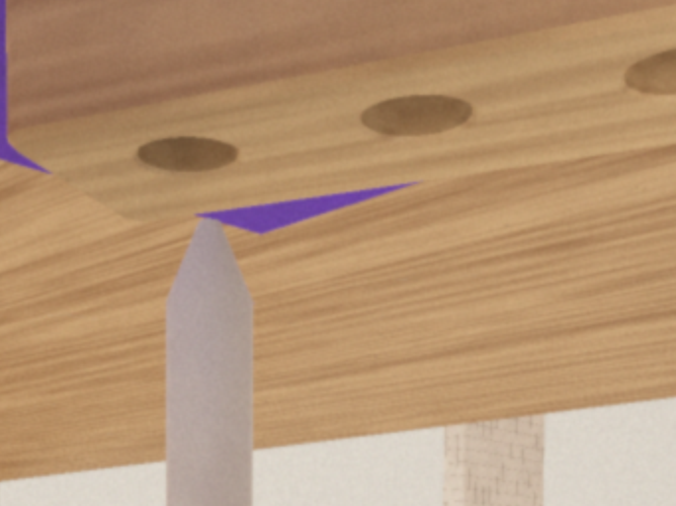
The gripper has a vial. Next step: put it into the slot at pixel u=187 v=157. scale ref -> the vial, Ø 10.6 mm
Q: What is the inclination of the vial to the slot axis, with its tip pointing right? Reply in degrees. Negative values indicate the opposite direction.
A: 0
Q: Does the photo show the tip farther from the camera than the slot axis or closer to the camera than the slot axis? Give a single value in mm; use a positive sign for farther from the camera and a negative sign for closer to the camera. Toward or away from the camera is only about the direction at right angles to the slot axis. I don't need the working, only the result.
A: -14
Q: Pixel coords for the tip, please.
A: (209, 222)
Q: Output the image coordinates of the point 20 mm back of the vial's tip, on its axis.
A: (209, 391)
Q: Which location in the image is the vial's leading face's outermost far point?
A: (209, 225)
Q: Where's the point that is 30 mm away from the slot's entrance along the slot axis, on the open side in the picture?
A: (187, 390)
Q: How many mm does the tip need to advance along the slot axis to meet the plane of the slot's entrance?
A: 13 mm
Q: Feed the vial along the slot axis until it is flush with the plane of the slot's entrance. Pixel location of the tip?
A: (209, 114)
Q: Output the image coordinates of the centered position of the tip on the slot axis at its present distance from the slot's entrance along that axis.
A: (187, 256)
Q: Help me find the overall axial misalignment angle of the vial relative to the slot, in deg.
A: 0
